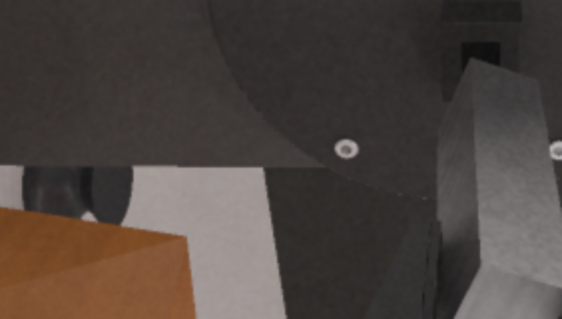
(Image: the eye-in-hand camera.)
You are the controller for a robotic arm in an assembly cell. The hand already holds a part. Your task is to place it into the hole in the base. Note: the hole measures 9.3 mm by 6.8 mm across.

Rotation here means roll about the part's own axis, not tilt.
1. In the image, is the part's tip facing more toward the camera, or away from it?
Away

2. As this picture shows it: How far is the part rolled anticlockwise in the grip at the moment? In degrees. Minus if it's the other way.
-22
